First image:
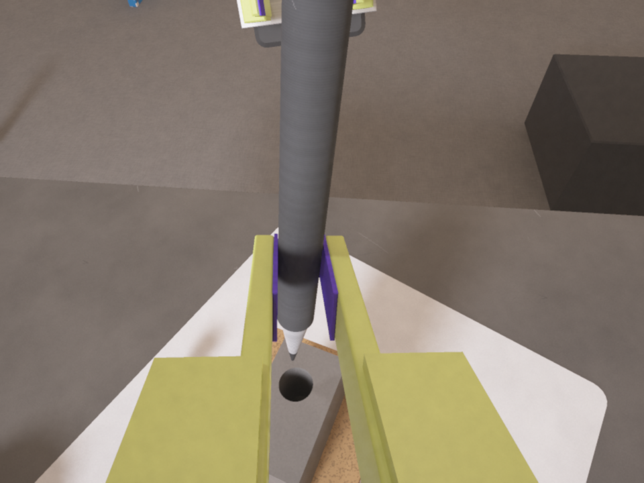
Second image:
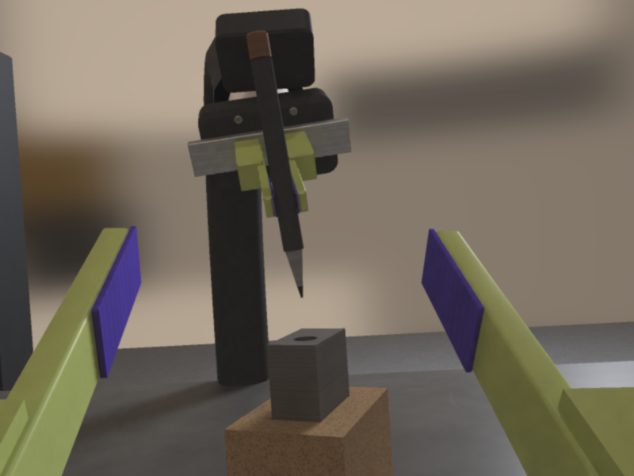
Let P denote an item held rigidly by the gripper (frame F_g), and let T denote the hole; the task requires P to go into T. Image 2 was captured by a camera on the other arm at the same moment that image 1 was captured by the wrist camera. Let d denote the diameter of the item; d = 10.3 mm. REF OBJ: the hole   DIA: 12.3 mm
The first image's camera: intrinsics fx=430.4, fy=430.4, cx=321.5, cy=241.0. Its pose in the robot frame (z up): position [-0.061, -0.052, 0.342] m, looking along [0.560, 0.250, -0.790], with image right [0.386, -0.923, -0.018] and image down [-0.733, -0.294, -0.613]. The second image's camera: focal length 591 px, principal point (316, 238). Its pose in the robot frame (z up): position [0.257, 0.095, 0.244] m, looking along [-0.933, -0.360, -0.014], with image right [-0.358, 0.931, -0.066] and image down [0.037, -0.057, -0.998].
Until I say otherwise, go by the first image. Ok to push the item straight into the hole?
Not yet. Tilt the item's top 6.9 degrees left and 4.4 degrees toward the camera, pivoting on its bottom. Then push it straight in.
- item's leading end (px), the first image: (292, 359)
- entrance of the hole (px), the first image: (295, 384)
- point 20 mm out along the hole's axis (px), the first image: (291, 362)
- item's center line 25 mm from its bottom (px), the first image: (295, 315)
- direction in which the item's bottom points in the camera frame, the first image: [-0.08, 0.69, 0.72]
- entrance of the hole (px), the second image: (305, 338)
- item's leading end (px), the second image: (301, 297)
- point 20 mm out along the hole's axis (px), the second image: (302, 298)
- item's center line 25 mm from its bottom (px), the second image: (293, 248)
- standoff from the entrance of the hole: 20.7 mm
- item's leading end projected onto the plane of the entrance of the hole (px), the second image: (304, 338)
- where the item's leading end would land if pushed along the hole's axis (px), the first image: (296, 382)
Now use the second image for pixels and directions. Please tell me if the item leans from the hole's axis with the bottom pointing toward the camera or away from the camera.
away
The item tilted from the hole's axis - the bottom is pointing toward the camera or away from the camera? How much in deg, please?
away, 5.8 degrees
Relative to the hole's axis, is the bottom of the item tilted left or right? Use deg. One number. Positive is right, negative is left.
5.8
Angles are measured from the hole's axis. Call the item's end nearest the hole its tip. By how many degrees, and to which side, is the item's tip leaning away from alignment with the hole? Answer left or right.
5.8 degrees, right
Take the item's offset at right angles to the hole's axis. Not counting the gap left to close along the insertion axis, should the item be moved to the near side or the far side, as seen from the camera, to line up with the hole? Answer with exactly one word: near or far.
far
